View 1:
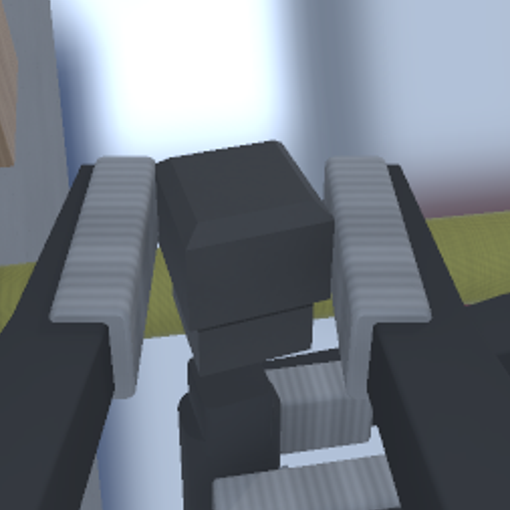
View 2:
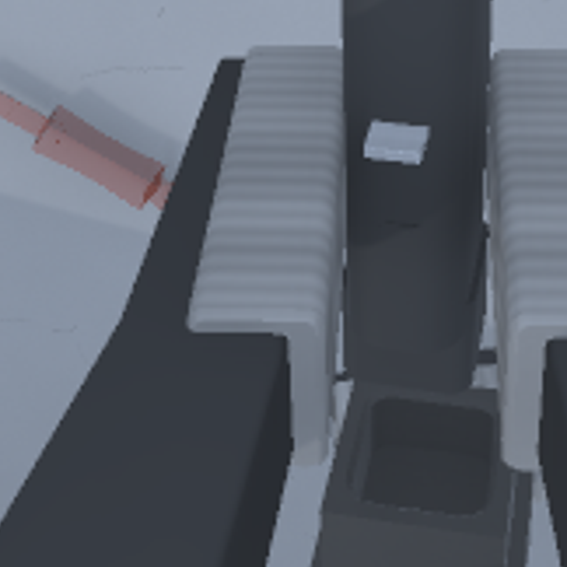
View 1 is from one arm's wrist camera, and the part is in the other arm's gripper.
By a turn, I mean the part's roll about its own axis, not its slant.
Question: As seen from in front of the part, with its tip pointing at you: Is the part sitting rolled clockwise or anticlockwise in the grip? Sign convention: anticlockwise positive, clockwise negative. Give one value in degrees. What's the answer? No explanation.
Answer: 10
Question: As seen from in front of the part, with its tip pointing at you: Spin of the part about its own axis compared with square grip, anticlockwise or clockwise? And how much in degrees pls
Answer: Anticlockwise, 10 deg
